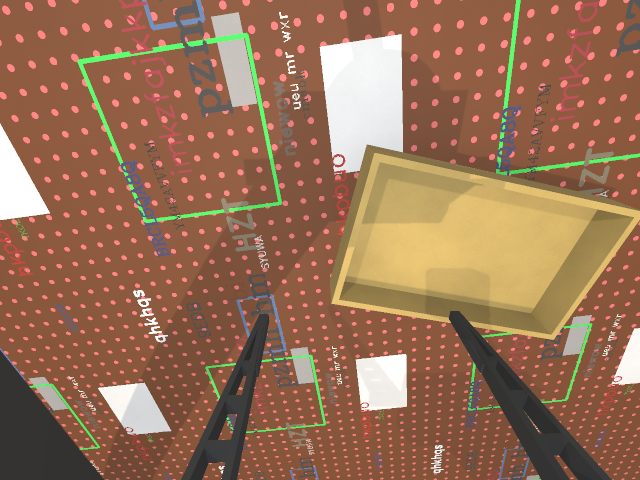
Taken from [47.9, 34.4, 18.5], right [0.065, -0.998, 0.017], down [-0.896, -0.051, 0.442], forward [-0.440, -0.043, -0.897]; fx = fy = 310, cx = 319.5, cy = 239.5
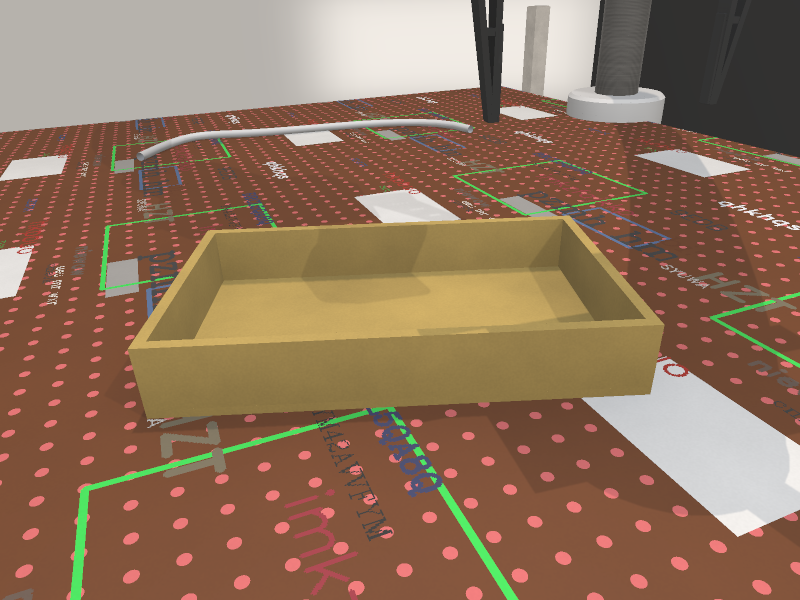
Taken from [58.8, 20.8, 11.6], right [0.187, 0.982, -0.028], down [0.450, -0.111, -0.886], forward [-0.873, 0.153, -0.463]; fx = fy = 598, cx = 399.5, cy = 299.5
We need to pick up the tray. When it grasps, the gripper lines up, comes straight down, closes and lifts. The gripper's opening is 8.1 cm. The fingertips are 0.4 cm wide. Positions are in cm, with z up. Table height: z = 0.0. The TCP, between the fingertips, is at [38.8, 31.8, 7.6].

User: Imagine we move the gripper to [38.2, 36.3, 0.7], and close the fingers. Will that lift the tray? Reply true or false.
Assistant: false

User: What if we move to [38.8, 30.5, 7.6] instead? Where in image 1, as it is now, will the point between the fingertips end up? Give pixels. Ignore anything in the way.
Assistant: [389, 317]

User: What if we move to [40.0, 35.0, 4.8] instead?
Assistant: [293, 258]

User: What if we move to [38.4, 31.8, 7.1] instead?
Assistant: [357, 316]

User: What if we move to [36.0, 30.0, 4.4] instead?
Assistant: [377, 319]

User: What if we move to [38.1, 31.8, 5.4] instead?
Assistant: [352, 300]

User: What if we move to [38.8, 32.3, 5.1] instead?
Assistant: [343, 284]
